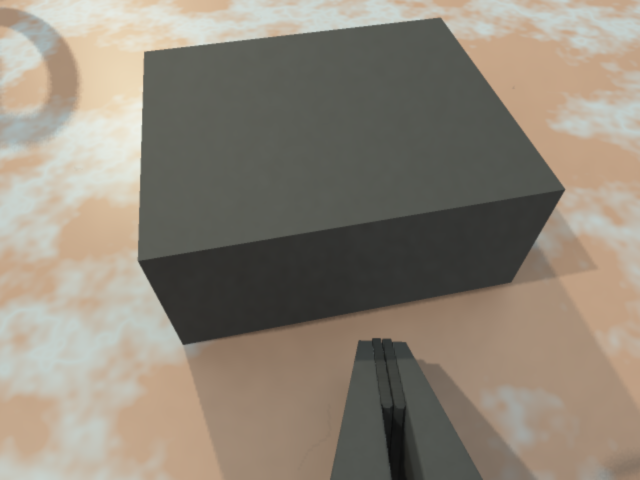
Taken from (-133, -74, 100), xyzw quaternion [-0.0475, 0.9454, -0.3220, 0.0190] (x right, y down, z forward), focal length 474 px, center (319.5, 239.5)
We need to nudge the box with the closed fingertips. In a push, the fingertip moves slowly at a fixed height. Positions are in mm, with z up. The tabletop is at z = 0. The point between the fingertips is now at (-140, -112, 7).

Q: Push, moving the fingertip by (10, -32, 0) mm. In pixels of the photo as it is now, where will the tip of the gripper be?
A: (342, 245)

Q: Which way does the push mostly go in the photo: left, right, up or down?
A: up

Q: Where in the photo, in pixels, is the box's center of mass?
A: (324, 165)

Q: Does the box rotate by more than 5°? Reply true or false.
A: false
